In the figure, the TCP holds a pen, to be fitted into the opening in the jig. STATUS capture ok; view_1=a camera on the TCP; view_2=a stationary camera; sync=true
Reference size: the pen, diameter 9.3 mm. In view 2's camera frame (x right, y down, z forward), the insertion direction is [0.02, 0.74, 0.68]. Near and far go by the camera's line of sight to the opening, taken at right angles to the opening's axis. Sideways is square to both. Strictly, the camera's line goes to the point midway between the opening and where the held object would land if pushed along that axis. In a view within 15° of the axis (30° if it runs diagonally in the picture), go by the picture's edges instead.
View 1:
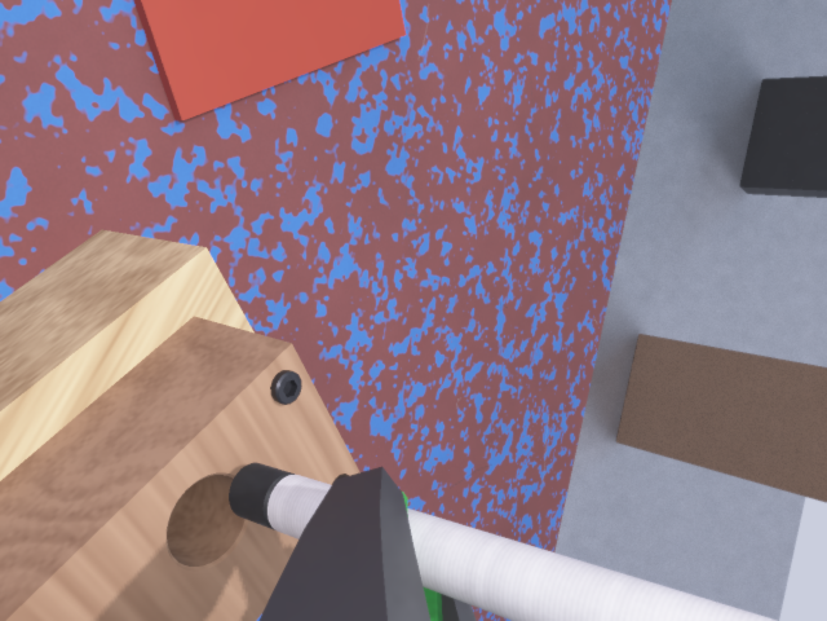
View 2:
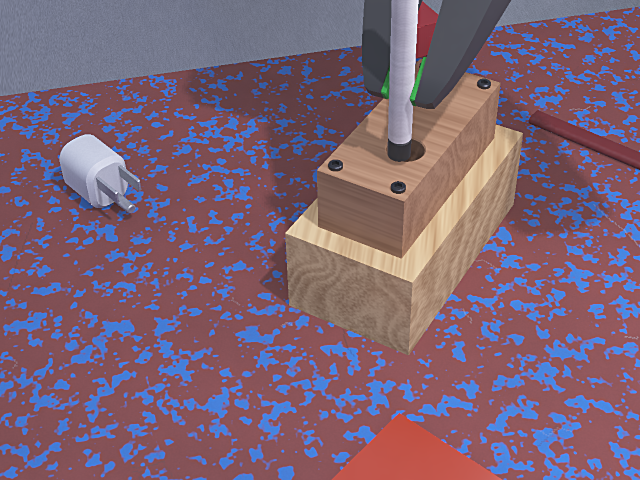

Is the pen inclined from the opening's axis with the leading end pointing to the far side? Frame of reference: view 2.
Yes
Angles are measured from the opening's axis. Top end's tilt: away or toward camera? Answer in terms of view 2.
toward
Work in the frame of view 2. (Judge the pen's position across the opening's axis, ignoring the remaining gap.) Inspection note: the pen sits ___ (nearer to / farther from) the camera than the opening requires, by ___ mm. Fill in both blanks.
Nearer to, 7.2 mm
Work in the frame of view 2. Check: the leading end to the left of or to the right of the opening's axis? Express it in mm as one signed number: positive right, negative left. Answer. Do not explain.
-2.5
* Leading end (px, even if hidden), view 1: (246, 488)
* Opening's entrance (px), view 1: (210, 521)
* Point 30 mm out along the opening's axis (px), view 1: (334, 592)
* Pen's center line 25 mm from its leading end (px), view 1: (356, 526)
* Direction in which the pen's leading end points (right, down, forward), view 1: [-0.78, -0.08, 0.62]
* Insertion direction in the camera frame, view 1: [-0.75, -0.16, 0.65]
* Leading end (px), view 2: (399, 155)
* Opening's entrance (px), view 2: (405, 149)
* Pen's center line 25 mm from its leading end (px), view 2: (400, 108)
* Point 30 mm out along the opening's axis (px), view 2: (408, 87)
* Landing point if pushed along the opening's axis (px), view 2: (398, 159)
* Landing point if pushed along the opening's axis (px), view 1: (239, 485)
